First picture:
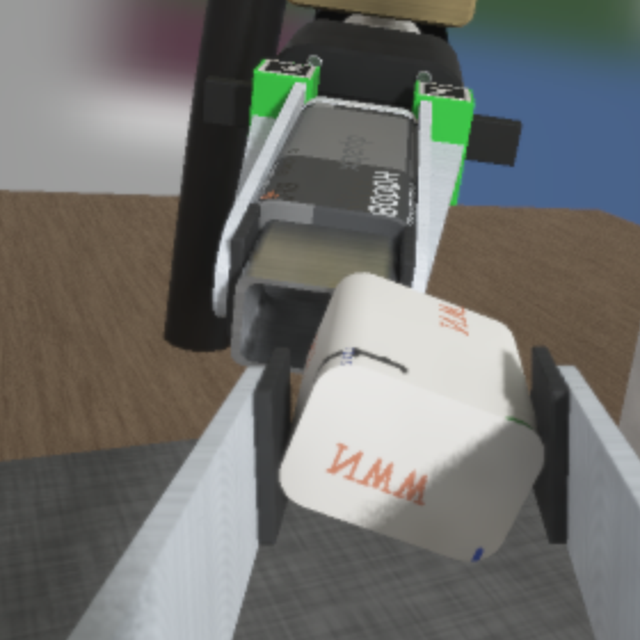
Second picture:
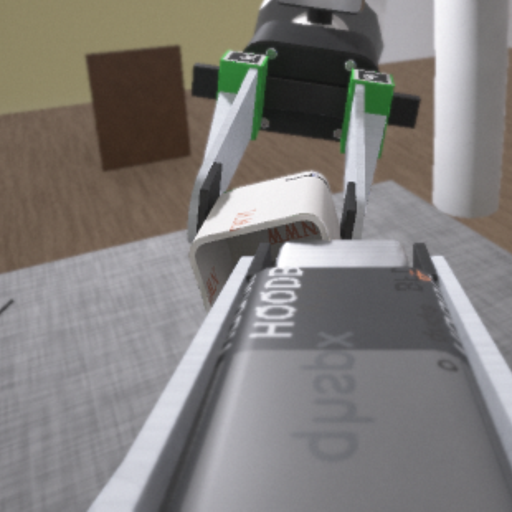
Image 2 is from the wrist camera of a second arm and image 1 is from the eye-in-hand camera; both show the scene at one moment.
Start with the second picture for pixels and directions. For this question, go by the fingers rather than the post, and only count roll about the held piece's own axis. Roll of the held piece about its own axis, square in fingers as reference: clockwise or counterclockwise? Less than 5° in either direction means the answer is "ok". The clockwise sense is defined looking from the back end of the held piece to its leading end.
Clockwise
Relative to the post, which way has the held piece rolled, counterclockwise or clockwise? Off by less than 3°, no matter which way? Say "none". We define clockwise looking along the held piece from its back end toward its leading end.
Clockwise
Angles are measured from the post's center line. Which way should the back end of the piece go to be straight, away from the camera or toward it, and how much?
Away from the camera, 5 degrees.
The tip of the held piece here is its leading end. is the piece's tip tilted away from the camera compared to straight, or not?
yes
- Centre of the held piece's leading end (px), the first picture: (410, 354)
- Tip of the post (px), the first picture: (311, 331)
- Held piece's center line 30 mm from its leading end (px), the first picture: (411, 463)
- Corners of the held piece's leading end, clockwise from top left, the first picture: (345, 263), (524, 330), (471, 439), (298, 377)
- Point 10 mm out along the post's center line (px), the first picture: (303, 363)
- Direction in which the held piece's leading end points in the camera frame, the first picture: [0.01, -0.27, 0.96]
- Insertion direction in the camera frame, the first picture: [0.03, -0.35, 0.94]
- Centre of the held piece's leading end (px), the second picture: (265, 270)
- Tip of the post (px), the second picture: (342, 279)
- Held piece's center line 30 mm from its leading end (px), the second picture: (278, 219)
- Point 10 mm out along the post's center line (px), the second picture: (342, 262)
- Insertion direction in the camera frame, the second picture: [-0.01, 0.15, -0.99]
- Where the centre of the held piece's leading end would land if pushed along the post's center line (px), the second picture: (262, 277)
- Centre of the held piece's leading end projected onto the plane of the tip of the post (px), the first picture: (410, 342)
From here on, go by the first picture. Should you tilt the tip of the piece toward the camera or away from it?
toward
